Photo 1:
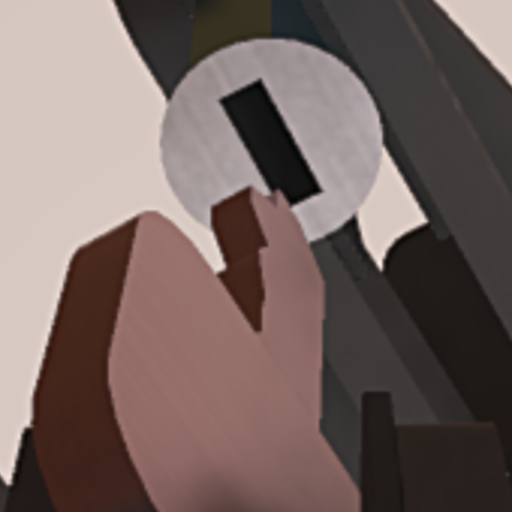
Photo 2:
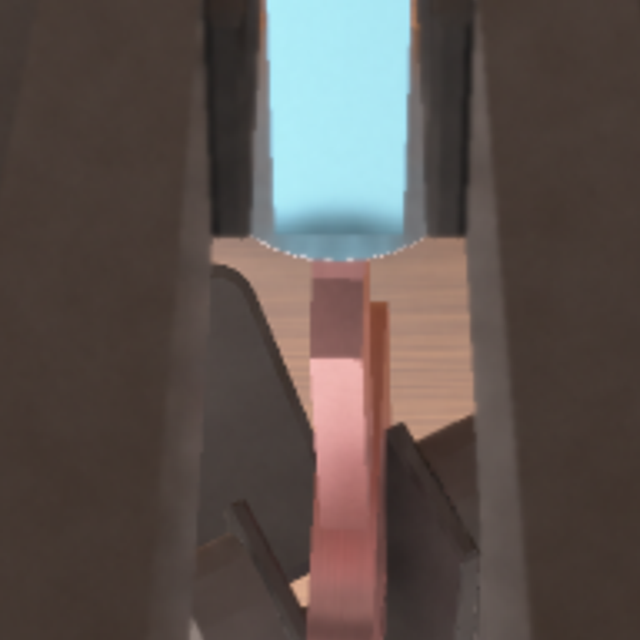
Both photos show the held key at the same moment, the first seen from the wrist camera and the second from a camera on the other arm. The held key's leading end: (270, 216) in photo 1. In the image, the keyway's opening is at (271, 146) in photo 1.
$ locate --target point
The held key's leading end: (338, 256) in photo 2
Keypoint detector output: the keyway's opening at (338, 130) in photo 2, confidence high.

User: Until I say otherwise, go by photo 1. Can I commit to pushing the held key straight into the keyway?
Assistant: Not yet. Roll the held key 3° clockwise, as seen from its tail end. Then push it straight in.
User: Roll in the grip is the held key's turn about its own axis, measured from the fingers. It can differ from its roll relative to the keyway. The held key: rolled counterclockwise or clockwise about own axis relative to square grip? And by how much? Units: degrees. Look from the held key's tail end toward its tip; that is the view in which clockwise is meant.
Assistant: 31° counterclockwise
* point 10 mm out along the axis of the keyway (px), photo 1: (271, 207)
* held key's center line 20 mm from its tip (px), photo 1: (257, 366)
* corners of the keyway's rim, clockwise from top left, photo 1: (217, 99), (261, 77), (323, 191), (281, 211)
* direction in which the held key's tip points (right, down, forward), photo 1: [0.02, -0.50, 0.87]
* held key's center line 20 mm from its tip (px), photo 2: (347, 434)
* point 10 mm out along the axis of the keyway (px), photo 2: (338, 242)
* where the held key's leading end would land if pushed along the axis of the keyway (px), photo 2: (338, 128)
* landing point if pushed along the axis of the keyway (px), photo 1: (270, 144)
